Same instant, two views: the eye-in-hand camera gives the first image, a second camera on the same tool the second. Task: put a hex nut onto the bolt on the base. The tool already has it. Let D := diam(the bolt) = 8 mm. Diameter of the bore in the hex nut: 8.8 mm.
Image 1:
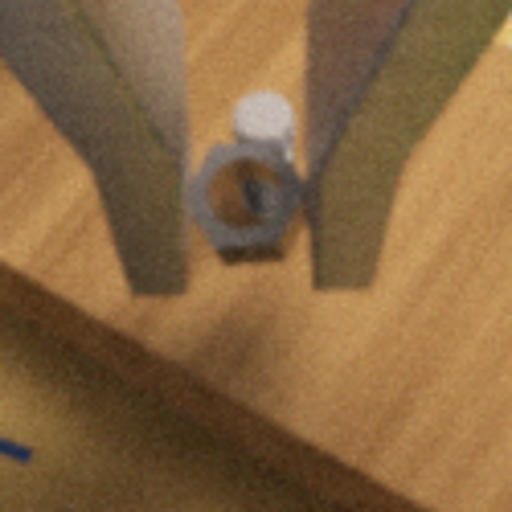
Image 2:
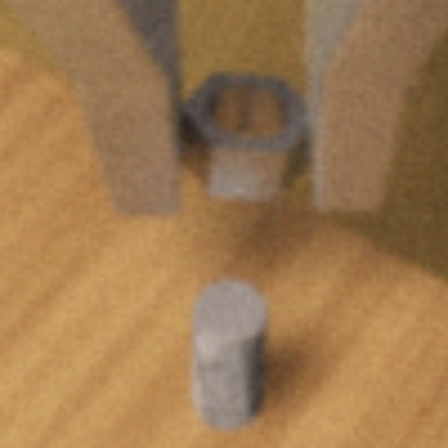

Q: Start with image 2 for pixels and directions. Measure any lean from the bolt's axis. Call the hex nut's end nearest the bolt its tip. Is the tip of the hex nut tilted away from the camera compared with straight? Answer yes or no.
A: no

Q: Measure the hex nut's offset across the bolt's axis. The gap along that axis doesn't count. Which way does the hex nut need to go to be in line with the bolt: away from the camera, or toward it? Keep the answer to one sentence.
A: It needs to go toward the camera.

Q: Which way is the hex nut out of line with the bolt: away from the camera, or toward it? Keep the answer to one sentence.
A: It is out of line away from the camera.

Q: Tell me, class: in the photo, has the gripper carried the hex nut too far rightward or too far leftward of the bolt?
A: It has carried it too far rightward.

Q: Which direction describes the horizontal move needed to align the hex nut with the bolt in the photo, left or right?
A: Left
